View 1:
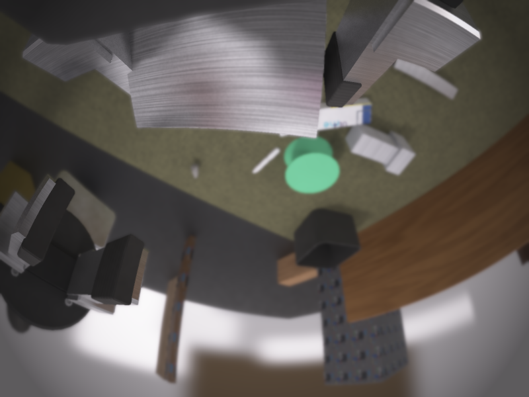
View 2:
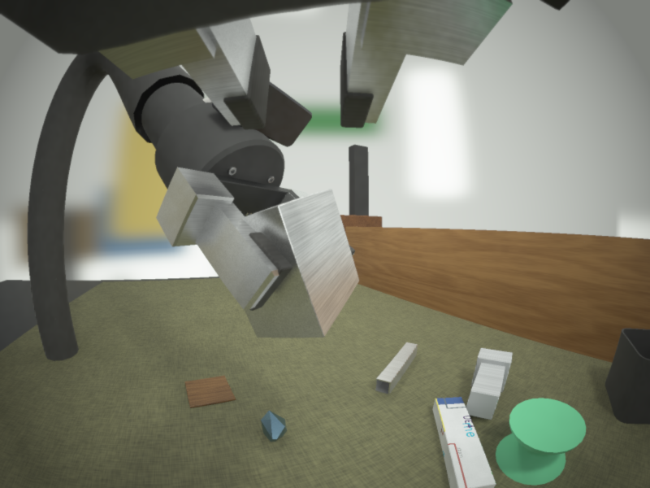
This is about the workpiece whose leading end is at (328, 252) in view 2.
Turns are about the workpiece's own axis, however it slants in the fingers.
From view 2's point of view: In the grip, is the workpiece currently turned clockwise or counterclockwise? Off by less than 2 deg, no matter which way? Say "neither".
counterclockwise
